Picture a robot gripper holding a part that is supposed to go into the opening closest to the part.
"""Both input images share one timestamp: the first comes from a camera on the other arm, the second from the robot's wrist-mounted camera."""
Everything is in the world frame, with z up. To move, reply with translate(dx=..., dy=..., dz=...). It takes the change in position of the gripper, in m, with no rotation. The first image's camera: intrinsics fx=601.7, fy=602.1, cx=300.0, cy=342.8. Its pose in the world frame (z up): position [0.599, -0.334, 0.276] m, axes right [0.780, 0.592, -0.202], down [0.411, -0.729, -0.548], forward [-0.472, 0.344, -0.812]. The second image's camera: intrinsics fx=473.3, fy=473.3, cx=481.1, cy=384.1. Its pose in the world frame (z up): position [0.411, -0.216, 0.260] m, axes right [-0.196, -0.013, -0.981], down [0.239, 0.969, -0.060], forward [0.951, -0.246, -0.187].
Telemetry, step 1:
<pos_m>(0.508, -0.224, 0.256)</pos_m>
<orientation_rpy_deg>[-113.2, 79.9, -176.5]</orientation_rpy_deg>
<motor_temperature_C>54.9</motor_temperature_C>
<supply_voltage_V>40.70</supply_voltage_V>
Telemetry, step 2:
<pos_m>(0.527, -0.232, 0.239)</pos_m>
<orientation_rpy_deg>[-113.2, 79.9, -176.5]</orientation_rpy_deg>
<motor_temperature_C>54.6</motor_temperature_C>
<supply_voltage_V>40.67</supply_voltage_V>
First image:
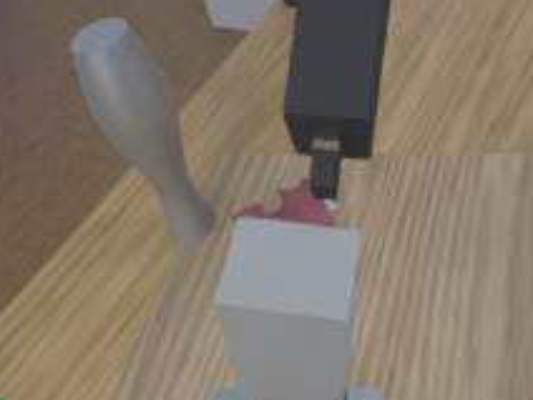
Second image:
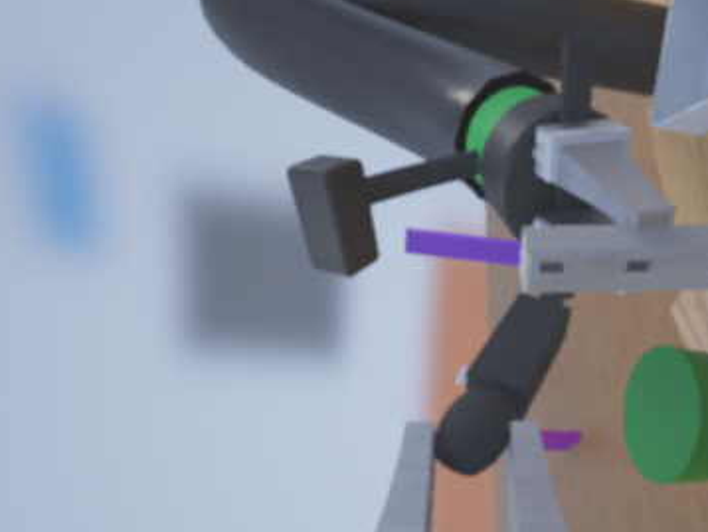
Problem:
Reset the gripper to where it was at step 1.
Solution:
translate(dx=-0.019, dy=0.008, dz=0.017)
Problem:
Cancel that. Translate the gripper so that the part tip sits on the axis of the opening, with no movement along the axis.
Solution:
translate(dx=-0.004, dy=-0.002, dz=0.000)
